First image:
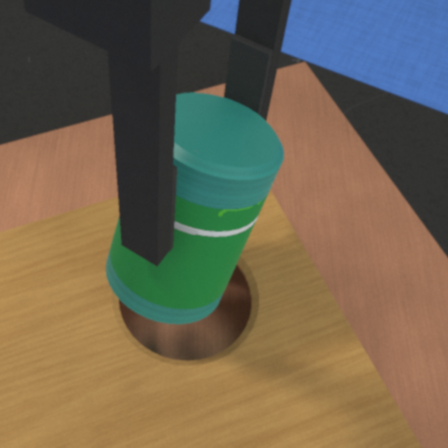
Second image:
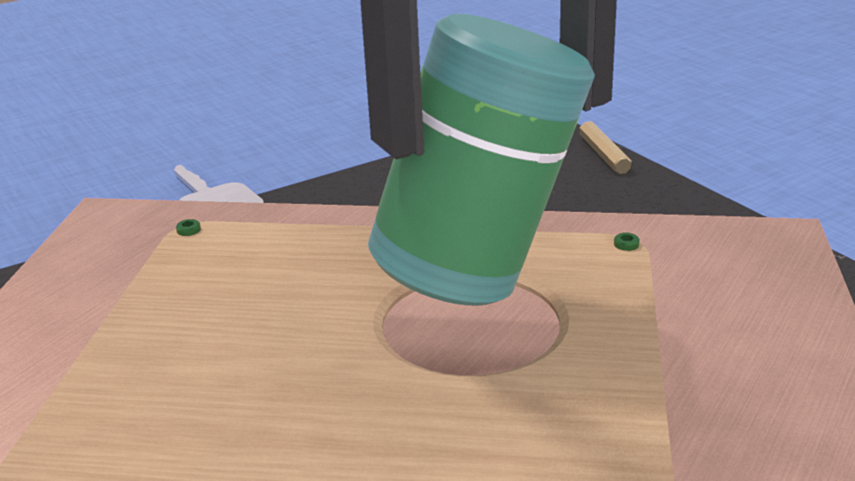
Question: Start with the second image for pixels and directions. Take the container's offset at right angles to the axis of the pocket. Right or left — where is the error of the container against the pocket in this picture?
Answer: Left
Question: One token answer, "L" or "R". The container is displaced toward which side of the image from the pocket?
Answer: L
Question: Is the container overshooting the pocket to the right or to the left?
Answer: left
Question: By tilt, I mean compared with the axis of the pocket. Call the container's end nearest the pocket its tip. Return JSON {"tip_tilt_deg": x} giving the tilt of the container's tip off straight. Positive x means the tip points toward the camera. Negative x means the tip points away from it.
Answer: {"tip_tilt_deg": 7}
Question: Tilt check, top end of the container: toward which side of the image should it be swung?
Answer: Left
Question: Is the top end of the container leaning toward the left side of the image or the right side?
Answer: Right side
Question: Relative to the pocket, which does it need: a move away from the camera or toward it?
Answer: toward
